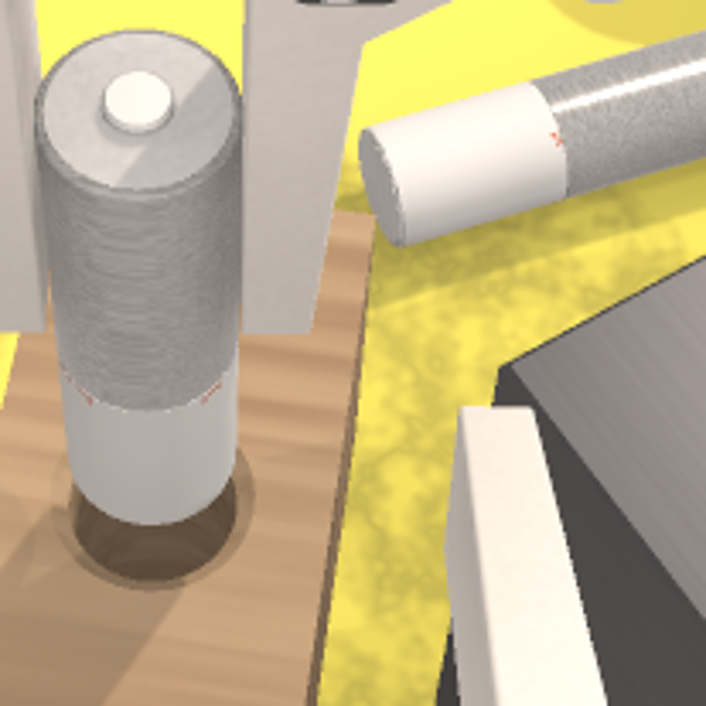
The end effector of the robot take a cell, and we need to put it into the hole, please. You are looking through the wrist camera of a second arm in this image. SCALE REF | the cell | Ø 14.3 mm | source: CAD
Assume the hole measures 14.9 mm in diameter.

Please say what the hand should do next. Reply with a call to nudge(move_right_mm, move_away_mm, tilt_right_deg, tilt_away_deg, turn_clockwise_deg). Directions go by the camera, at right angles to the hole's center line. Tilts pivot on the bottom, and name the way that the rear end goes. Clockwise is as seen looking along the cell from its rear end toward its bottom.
nudge(-0.2, 0.2, 0, 0, 0)
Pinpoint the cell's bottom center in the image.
(151, 450)
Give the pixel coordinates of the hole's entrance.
(152, 495)
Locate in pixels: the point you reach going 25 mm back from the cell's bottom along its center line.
(145, 299)
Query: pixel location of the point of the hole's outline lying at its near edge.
(156, 574)
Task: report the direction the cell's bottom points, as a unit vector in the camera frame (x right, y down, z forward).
[0.02, 0.57, 0.82]
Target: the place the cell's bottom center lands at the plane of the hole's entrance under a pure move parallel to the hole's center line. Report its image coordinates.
(154, 497)
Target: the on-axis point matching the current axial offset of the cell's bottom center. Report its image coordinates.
(149, 448)
